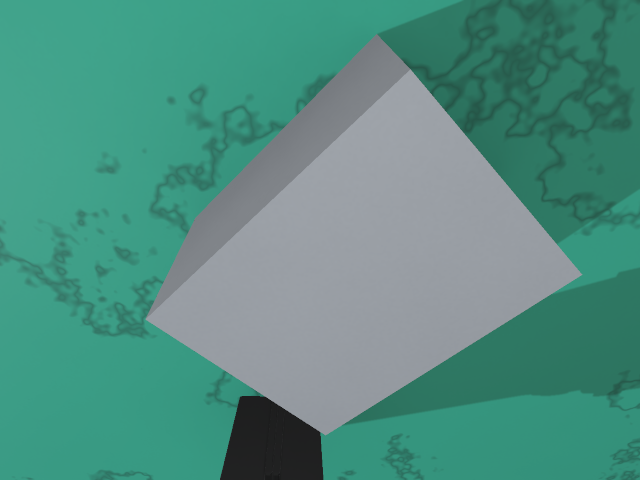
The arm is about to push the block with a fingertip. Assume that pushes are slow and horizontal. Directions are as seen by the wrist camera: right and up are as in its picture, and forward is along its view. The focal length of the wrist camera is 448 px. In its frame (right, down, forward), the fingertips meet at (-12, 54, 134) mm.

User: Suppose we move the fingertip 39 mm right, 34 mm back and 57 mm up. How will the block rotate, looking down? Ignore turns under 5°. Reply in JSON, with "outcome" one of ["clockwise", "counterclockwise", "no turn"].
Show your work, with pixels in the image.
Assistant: The push goes from (280, 421) to (439, 228).
In the image, it goes mostly up.
The center of mass is at (350, 240). Projected to the push's height, it's at (346, 210).
The push's line passes right of the center of mass.
Pushing up, right of the center of mass, turns it counterclockwise.
Answer: {"outcome": "counterclockwise"}

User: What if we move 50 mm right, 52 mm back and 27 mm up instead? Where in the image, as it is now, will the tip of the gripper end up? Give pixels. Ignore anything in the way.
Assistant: (524, 390)

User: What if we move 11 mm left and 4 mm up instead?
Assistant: (245, 408)
